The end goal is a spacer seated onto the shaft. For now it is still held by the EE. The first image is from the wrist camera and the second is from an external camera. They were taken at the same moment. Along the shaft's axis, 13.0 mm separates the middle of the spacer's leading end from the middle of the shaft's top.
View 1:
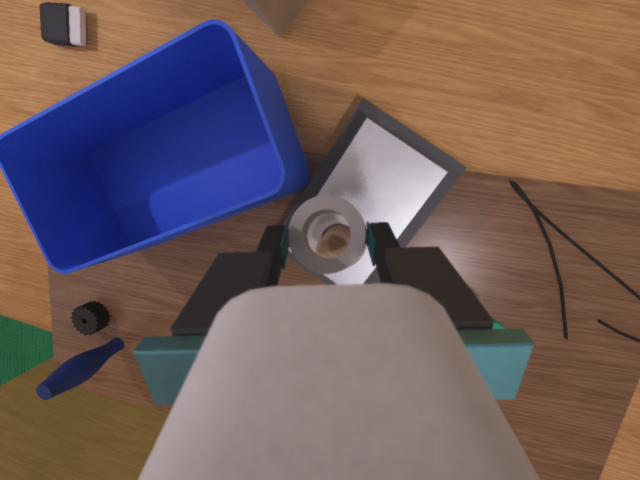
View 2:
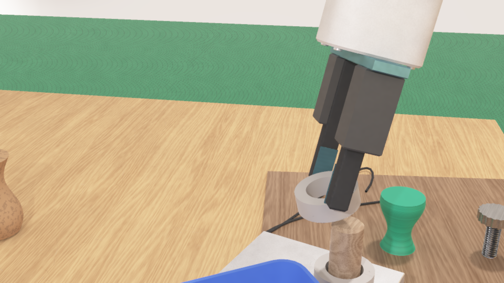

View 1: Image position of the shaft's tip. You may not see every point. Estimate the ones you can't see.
(332, 252)
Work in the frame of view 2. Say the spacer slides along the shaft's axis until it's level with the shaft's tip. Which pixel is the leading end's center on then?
(328, 222)
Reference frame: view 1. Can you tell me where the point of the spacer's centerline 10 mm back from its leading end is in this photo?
(326, 234)
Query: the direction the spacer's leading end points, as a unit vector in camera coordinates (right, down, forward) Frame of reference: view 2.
[0.21, 0.88, 0.42]
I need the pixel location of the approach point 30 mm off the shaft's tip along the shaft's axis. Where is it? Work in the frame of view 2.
(351, 180)
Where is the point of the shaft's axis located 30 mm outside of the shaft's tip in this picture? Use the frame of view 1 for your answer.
(324, 266)
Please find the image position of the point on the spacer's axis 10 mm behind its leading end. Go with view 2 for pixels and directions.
(326, 191)
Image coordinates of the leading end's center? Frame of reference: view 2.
(329, 204)
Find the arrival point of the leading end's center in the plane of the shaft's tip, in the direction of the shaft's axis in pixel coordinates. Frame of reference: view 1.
(333, 231)
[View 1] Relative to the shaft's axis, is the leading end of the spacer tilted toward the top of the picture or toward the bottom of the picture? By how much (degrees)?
down, 13 degrees
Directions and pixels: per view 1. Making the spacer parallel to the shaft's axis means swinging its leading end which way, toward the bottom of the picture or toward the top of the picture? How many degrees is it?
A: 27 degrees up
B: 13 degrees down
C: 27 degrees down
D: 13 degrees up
D
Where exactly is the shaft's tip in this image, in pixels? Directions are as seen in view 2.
(348, 222)
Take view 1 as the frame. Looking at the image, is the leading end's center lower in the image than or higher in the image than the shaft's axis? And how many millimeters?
higher, 12.8 mm
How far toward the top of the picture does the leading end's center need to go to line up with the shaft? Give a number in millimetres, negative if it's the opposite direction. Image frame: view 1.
-12.8
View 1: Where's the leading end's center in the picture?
(330, 235)
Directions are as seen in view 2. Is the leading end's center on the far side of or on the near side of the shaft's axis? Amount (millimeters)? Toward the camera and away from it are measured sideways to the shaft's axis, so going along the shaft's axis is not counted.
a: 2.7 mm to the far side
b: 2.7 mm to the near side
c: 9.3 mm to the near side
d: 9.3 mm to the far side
b
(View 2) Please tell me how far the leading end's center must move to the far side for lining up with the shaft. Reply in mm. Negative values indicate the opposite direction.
2.7
